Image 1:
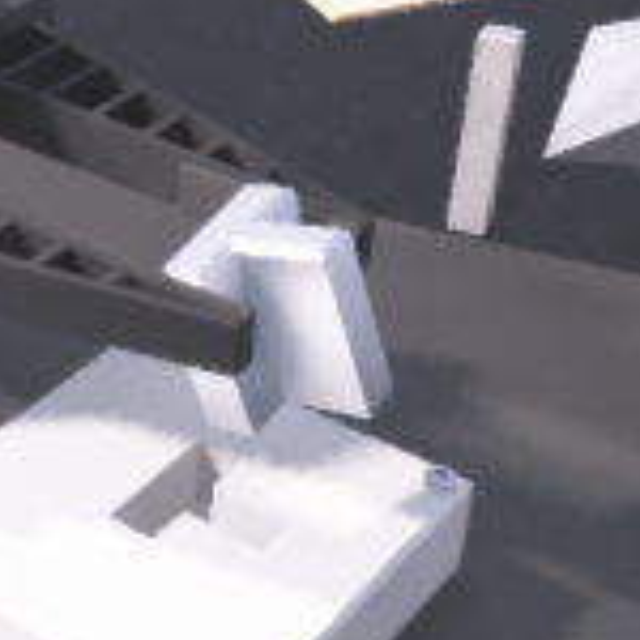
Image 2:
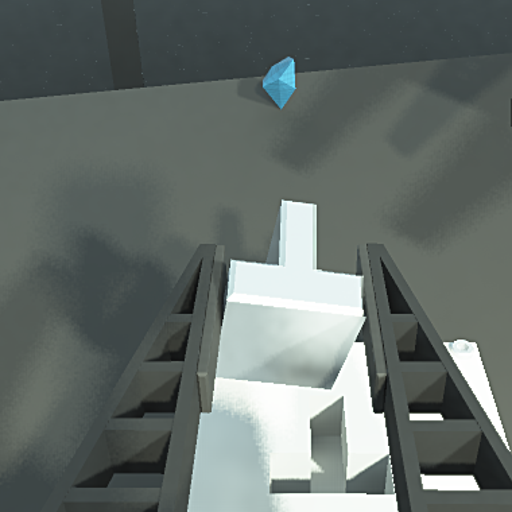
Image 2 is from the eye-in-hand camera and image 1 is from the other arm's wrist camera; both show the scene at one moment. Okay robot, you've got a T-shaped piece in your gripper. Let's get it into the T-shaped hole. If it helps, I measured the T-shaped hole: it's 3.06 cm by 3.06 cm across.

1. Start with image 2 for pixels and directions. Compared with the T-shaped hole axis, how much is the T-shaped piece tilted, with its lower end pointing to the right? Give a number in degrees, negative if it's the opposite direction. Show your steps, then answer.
Lower end at [273, 332]
30 mm back along its center line: [293, 266]
If it were straight, that would be at [271, 239]
The difference has a component of 23.3 px to the right
At about 4.3 px/mm, that's 23.3 / 4.3 = 5.4 mm
Its rear end leans asin(5.4 / 30) = 10° that way, so its lower end points to the left
Final answer: -10
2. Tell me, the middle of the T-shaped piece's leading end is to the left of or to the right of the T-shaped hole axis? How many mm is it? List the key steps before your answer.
Lower end at [273, 332], T-shaped hole at [328, 441]
Gap along the axis ≈ 25.7 mm
Pushed straight in, it lands at [275, 400]
Its miss has a component of 53.8 px to the left
Scale that way ≈ 3.69 px/mm
Offset = 53.8 / 3.69 = 14.6 mm
Final answer: 14.6 mm left
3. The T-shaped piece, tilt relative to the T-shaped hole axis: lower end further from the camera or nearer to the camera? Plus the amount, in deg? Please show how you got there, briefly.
If it were straight, the T-shaped piece would be seen about 46° from end-on
It's seen about 31° from end-on
Its rear end leans 46 - 31 = 15° nearer to the camera, so its lower end points further from the camera
Final answer: 15° further
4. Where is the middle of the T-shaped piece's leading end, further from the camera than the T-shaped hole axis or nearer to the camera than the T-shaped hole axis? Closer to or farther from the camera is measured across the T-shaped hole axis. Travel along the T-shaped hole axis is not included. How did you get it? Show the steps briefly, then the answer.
Image 2: lower end at [273, 332], T-shaped hole at [328, 441]
Image 1: lower end at [317, 395], T-shaped hole at [212, 506]
Let g be the gap along the axis, d the offset away from image 2's camera, and s the offset to the right in image 2
s ≈ -14.6 mm
In image 2 it looks 25.4 mm out along the axis: 0.61 g + 0.79 d + 0.05 s = 25.4
In image 1 it looks 21.7 mm out along the axis: 0.74 g - 0.4 d - 0.54 s = 21.7
Solving: g = 25.8 mm, d = 13.2 mm
Final answer: further
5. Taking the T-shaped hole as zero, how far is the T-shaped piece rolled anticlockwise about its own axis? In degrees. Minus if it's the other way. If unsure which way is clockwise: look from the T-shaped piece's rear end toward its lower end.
0
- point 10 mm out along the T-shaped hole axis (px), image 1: [214, 469]
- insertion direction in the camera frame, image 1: [0.04, 0.71, 0.70]
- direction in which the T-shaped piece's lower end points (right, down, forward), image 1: [0.35, 0.69, 0.63]
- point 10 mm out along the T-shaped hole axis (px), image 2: [329, 415]
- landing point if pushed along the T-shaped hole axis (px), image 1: [307, 496]
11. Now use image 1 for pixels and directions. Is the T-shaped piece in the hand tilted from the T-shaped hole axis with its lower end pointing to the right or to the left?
right
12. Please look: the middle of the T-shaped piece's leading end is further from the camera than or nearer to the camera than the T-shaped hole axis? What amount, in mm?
4.8 mm further
